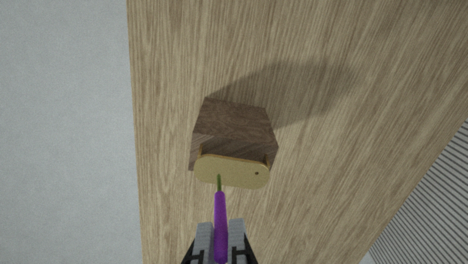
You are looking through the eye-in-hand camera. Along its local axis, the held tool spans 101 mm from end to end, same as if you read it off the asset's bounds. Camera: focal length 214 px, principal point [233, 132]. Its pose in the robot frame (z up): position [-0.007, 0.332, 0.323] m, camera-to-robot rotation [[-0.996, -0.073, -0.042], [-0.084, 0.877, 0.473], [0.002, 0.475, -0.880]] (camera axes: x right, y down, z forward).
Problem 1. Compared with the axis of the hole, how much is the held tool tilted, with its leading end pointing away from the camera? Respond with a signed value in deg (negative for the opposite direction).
15
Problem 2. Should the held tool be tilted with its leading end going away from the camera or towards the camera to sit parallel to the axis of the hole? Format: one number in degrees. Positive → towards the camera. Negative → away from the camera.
15
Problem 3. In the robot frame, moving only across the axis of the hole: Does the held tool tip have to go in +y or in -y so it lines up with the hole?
+y
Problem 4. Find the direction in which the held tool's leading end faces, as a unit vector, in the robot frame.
[0.06, 0.26, -0.96]
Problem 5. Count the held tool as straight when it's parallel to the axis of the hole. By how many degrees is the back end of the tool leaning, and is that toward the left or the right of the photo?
5°, toward the right.
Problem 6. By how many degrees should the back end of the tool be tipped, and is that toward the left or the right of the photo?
5°, toward the left.
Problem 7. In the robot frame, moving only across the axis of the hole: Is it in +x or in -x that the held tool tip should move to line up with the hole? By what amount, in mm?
40 mm -x
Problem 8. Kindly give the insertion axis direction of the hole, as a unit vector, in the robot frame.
[0.00, 0.00, -1.00]
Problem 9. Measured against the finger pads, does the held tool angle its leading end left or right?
Left
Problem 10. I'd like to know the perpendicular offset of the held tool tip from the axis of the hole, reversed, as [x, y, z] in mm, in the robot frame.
[-39.7, 12.0, 0.0]
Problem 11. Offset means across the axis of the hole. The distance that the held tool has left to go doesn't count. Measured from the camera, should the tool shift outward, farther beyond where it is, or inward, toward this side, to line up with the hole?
Outward
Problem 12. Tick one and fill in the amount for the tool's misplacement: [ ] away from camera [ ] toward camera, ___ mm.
Toward camera, 17 mm
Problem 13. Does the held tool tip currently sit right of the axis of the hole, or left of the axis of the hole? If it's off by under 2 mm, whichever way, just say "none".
Left
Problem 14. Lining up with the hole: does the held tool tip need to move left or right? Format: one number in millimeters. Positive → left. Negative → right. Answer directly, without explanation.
-38
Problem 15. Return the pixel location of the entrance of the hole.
[256, 173]
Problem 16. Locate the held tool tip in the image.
[218, 173]
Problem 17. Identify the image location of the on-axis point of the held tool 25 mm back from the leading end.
[219, 186]
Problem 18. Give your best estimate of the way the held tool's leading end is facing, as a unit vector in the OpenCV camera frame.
[-0.08, -0.23, 0.97]
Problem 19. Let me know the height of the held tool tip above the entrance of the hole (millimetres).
19
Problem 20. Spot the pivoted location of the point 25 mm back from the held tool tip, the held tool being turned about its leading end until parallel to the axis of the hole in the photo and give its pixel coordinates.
[217, 192]
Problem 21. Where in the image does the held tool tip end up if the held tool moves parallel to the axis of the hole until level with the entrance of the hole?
[219, 161]
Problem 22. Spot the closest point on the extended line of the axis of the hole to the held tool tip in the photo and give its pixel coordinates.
[258, 186]
